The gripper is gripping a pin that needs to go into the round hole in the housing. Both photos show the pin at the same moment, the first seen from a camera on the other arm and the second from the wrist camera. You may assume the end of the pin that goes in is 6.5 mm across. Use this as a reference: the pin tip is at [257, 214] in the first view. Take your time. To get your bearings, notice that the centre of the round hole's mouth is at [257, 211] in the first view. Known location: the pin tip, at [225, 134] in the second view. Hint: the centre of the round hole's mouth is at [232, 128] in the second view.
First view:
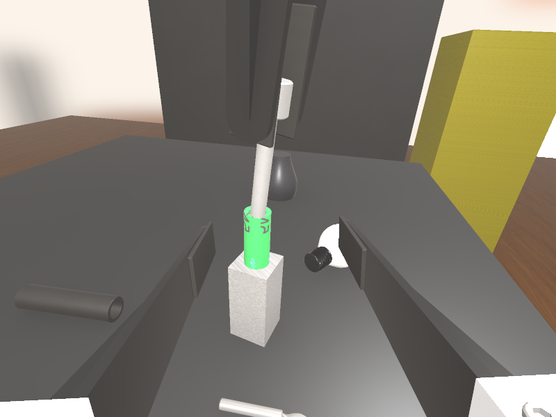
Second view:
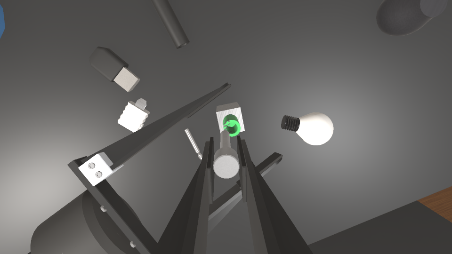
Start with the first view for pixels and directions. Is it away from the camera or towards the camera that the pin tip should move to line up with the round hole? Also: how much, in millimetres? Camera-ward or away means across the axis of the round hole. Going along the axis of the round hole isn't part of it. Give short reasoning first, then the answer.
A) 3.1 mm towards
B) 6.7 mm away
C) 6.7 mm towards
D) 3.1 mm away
Tip at [257, 214], round hole at [257, 211]
Gap along the axis ≈ 2.1 mm
Pushed straight in, it lands at [257, 218]
Its miss has a component of 7.2 px towards the camera
Scale that way ≈ 1.07 px/mm
Offset = 7.2 / 1.07 = 6.7 mm
Final answer: B

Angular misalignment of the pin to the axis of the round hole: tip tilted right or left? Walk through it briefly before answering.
Tip at [257, 214]
20 mm back along its center line: [262, 171]
If it were straight, that would be at [258, 170]
The difference has a component of 4.0 px right
At about 2.51 px/mm, that's 4.0 / 2.51 = 1.6 mm
Its tail end leans asin(1.6 / 20) = 5° that way, so its tip points left
Final answer: left

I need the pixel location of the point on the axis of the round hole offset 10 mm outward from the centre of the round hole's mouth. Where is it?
[257, 191]

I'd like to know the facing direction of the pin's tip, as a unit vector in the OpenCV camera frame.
[-0.13, 0.85, 0.50]

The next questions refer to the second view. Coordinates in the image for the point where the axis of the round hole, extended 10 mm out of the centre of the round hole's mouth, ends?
[232, 131]

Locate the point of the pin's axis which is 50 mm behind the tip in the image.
[226, 163]

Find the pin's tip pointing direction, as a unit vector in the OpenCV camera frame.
[-0.02, -0.29, 0.96]

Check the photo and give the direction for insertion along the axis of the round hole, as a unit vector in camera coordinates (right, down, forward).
[-0.02, -0.19, 0.98]

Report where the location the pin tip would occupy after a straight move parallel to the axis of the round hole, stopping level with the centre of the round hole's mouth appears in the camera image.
[224, 133]
